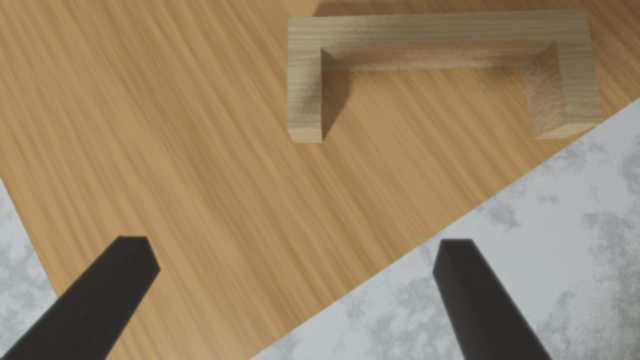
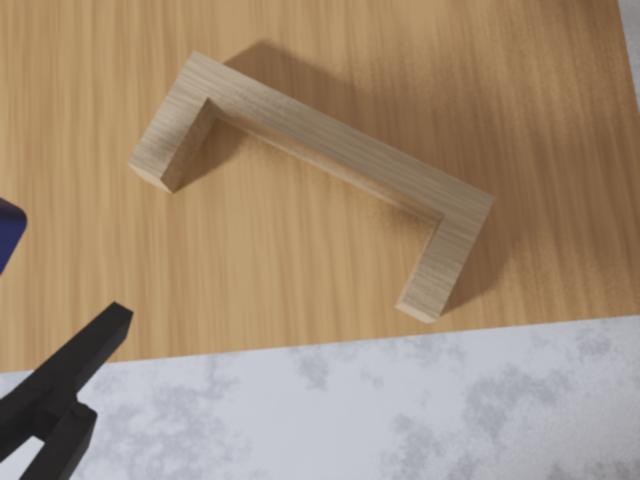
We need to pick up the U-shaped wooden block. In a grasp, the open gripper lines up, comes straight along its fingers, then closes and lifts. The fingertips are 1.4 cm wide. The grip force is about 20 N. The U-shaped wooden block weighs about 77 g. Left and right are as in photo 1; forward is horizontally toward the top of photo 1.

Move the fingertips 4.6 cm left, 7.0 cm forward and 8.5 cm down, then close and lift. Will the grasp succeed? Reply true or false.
false
